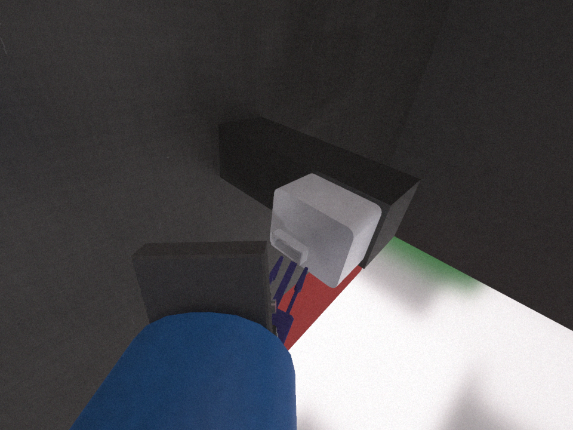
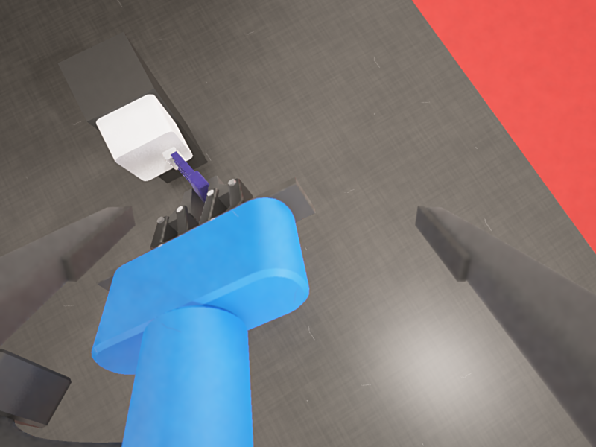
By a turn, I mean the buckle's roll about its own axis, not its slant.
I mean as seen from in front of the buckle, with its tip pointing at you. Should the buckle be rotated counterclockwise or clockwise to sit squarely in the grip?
clockwise
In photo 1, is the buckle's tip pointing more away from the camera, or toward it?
away
